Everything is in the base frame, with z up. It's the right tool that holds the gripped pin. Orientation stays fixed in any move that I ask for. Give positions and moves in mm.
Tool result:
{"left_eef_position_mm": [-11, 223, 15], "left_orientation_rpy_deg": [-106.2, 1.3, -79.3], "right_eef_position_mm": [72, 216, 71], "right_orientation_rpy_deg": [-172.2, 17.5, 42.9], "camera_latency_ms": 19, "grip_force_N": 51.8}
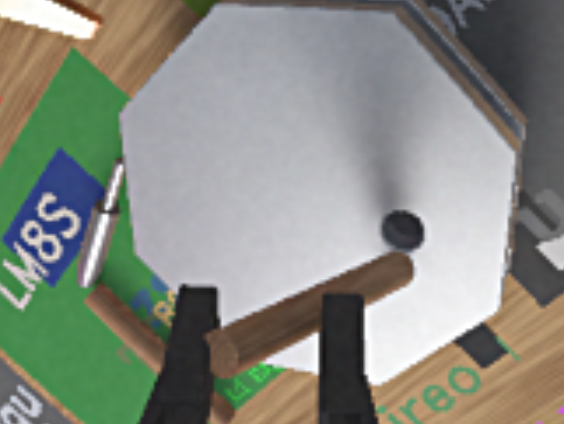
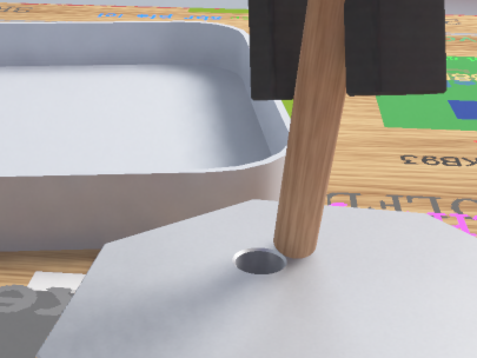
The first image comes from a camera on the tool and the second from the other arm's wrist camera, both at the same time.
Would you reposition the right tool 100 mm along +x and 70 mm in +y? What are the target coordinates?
[172, 286, 71]
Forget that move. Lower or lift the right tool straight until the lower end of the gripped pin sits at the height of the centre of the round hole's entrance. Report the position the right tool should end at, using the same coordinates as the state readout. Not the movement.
[72, 216, 69]
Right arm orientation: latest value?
[-172.2, 17.5, 42.9]
